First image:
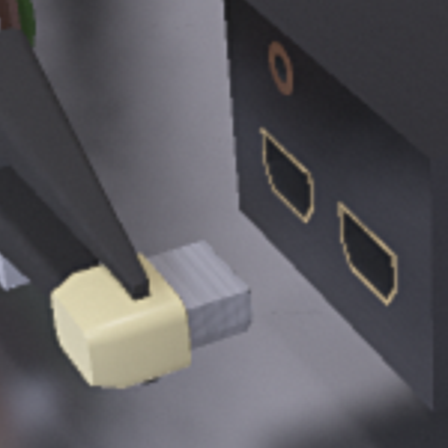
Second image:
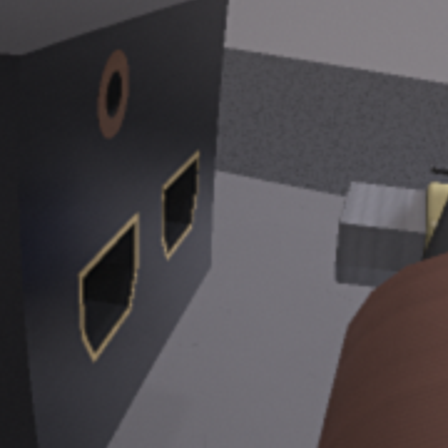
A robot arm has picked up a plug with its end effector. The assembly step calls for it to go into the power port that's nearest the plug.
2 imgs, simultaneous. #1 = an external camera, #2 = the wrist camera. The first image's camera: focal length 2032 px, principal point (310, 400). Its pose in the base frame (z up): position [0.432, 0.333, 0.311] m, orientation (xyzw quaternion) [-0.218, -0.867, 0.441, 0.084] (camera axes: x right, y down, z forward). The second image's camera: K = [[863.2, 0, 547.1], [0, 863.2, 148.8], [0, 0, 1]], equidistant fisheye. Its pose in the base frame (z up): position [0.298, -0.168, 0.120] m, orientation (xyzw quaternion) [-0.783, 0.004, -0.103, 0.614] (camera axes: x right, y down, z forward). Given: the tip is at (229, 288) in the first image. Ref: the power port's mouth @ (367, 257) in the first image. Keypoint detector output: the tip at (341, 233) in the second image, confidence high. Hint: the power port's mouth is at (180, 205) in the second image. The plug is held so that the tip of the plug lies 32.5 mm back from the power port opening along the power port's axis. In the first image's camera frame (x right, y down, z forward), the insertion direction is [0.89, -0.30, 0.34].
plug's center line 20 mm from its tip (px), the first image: (146, 315)
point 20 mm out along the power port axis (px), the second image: (279, 218)
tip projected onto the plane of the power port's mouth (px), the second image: (175, 211)

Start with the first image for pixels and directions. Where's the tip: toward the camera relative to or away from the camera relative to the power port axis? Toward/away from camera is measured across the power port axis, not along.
away

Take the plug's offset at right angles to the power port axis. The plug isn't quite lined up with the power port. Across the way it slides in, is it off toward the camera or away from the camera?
away

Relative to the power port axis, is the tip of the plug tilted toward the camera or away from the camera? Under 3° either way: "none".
none
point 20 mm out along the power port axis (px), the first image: (288, 282)
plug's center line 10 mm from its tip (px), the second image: (394, 239)
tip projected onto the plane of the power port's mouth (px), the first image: (359, 248)

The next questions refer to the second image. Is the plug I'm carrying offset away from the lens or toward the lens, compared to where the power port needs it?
It's offset toward the lens.

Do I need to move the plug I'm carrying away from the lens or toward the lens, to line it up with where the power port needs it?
I need to move it away from the lens.

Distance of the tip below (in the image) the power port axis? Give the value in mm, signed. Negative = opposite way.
1.2

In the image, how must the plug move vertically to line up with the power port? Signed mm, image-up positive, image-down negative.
+1.2 mm
